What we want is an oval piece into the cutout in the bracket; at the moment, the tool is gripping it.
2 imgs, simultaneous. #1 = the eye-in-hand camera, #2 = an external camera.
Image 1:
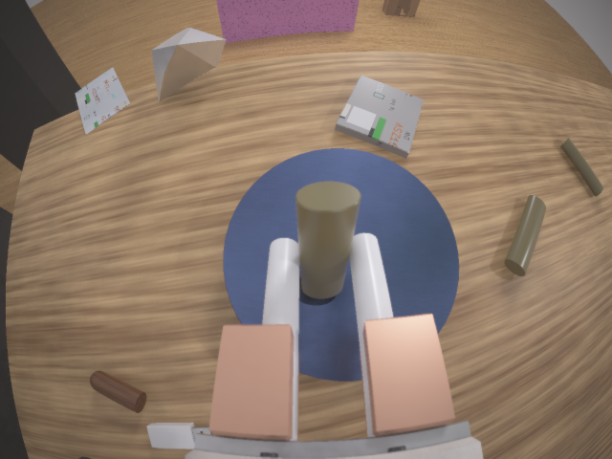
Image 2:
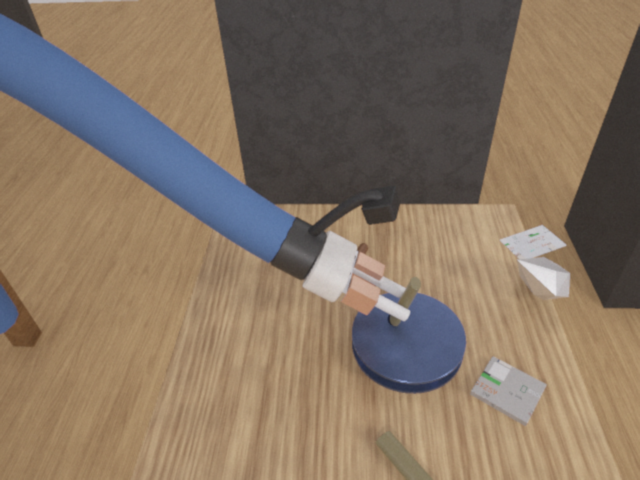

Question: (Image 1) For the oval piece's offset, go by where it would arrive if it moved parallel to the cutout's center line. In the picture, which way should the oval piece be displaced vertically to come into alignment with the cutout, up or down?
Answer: Down
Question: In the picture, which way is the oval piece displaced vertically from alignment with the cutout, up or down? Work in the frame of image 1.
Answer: Up
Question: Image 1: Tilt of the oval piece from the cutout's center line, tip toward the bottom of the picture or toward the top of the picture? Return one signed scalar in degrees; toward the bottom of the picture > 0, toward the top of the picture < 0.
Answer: 16
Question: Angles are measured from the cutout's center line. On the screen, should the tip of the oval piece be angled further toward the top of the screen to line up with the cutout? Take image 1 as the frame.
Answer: Yes
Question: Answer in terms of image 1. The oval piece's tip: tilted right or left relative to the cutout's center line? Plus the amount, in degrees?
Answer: Right, 3 deg
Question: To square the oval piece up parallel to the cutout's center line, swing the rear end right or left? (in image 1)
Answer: Right
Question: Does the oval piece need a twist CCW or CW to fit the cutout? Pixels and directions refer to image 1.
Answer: It needs a 10° twist CW.
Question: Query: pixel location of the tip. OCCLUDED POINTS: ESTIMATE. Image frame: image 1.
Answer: (322, 286)
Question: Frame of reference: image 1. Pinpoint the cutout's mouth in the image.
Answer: (314, 289)
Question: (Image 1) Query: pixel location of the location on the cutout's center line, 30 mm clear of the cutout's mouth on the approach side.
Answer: (318, 280)
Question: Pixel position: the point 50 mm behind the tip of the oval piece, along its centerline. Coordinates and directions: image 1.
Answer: (326, 235)
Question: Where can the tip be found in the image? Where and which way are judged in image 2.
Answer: (394, 319)
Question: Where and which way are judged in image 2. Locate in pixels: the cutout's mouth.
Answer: (394, 317)
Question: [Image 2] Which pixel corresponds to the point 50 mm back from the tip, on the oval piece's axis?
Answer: (408, 295)
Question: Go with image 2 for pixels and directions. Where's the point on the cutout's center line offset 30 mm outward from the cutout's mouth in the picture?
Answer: (395, 302)
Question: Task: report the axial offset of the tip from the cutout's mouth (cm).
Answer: 0.21 cm
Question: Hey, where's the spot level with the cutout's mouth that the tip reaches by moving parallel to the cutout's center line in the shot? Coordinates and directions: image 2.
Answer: (394, 320)
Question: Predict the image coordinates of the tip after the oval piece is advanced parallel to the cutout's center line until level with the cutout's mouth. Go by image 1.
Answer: (321, 287)
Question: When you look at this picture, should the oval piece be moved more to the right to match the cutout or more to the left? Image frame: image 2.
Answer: left
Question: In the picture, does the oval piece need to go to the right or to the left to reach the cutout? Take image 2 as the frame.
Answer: It needs to go to the left.
